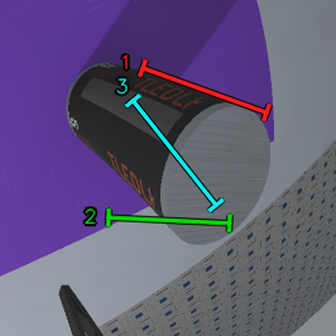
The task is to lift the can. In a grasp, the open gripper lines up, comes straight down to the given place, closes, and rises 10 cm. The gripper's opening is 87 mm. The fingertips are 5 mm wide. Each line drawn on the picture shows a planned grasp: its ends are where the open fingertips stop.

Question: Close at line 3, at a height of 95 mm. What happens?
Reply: It's held firmly, and lifts cleanly.
